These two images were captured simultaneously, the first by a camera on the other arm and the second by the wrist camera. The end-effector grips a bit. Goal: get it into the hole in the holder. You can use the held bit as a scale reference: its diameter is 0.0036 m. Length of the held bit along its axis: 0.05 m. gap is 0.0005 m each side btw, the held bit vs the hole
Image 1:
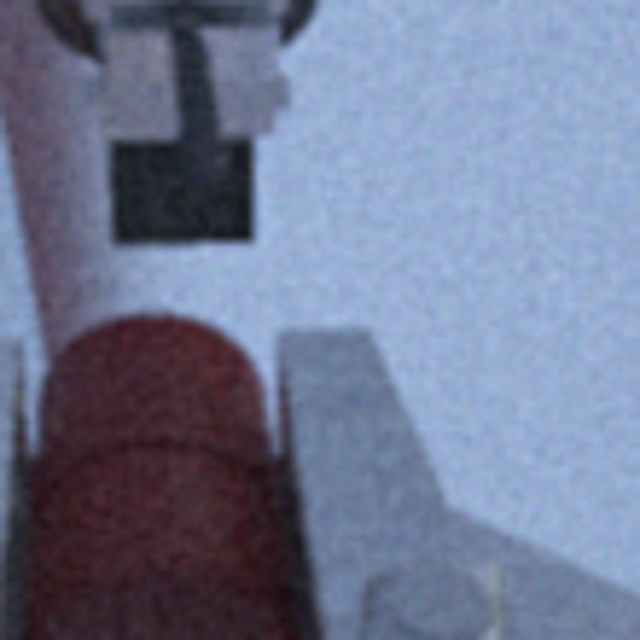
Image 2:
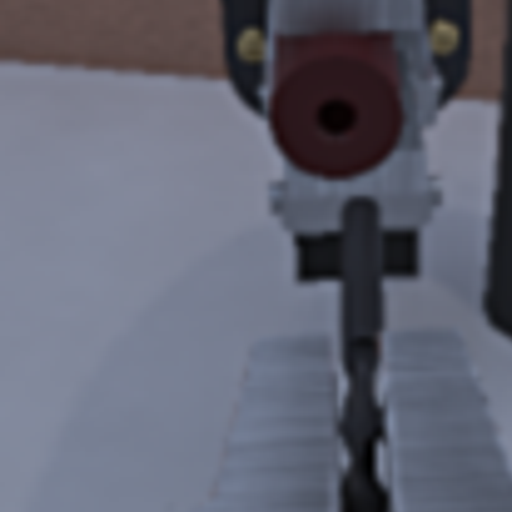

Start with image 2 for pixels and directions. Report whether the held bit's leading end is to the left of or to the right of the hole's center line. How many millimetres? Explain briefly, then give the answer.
Leading end at [361, 210], hole at [336, 119]
Gap along the axis ≈ 29.7 mm
Pushed straight in, it lands at [353, 79]
Its miss has a component of 18.7 px right
Scale that way ≈ 9.1 px/mm
Offset = 18.7 / 9.1 = 2.1 mm
Answer: right, 2.1 mm

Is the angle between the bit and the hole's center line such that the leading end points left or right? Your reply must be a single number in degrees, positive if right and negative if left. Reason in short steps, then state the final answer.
Leading end at [361, 210]
30 mm back along its center line: [364, 411]
If it were straight, that would be at [372, 407]
The difference has a component of 8.0 px left
At about 13.68 px/mm, that's 8.0 / 13.68 = 0.6 mm
Its tail end leans asin(0.6 / 30) = 1° that way, so its leading end points right
Answer: +1

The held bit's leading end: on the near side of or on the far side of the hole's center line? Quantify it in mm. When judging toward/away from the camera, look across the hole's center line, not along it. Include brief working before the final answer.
Image 2: leading end at [361, 210], hole at [336, 119]
Image 1: leading end at [204, 167], hole at [152, 409]
Let g be the gap along the axis, d the offset away from image 2's camera, and s the offset to the right in image 2
s ≈ 2.1 mm
In image 2 it looks 8.2 mm out along the axis: 0.42 g + 0.91 d - 0.01 s = 8.2
In image 1 it looks 18.9 mm out along the axis: 0.58 g + 0.81 s = 18.9
Solving: g = 29.7 mm, d = -4.7 mm
Answer: near side, 4.7 mm
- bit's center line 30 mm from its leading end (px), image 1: [186, 26]
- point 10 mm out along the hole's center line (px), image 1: [149, 325]
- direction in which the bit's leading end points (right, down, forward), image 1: [0.04, 0.45, -0.89]
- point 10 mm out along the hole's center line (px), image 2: [337, 160]
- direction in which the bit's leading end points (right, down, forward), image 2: [-0.01, -0.44, 0.90]
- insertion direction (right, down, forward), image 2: [-0.03, -0.43, 0.90]
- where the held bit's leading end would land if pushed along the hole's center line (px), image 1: [224, 380]

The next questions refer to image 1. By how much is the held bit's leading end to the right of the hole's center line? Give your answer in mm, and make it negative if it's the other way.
+4.7
